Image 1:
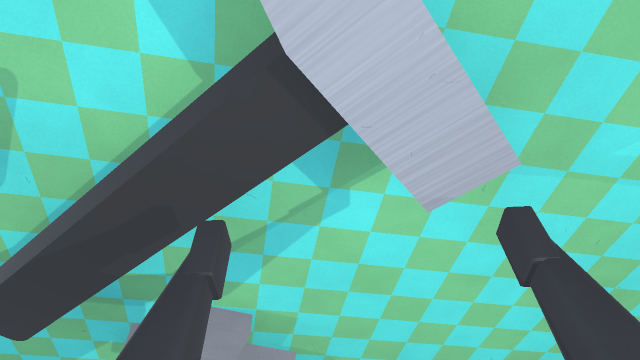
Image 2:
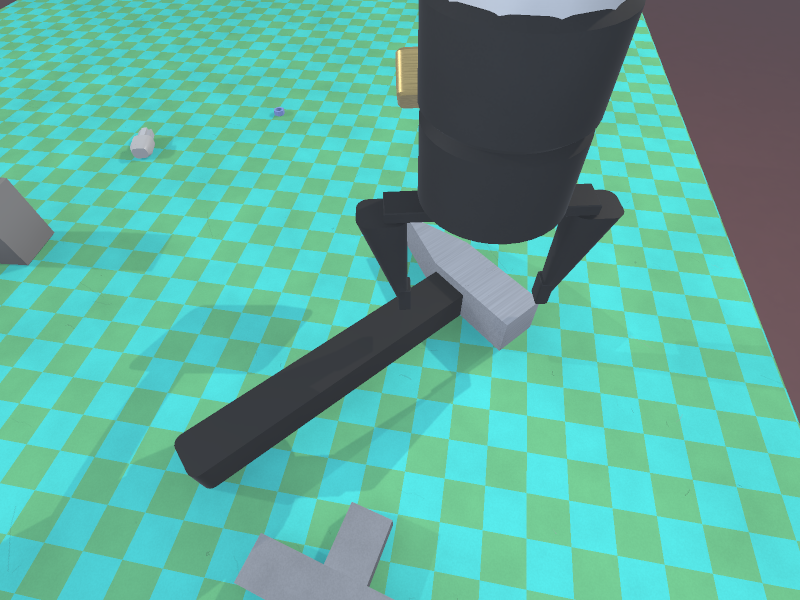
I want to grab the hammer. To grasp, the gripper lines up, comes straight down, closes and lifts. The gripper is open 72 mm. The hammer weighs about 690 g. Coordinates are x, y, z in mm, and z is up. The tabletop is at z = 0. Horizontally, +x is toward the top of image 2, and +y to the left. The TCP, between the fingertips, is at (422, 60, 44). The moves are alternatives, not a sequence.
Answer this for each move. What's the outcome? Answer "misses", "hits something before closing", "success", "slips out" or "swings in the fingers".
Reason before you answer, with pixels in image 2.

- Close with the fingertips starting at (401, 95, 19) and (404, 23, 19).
Open fingertips: (412, 353) and (531, 347)
Their height above the table: 19 mm
Way in: clear.
Between the pads: nothing. They close 6 mm to the side of it.
Answer: misses

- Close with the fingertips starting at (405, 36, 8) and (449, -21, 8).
Open fingertips: (506, 356) and (581, 300)
Their height above the table: 8 mm
Way in: clear.
Between the pads: nothing. They close 4 mm to the side of it.
Answer: misses
